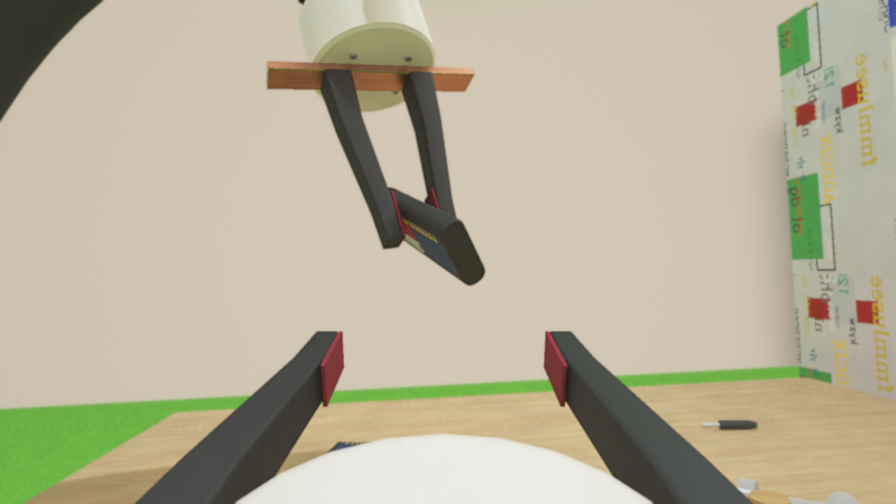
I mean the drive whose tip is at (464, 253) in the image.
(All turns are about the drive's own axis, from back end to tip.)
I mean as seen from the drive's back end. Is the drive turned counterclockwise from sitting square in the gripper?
no
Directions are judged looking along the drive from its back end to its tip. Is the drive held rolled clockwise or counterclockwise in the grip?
clockwise
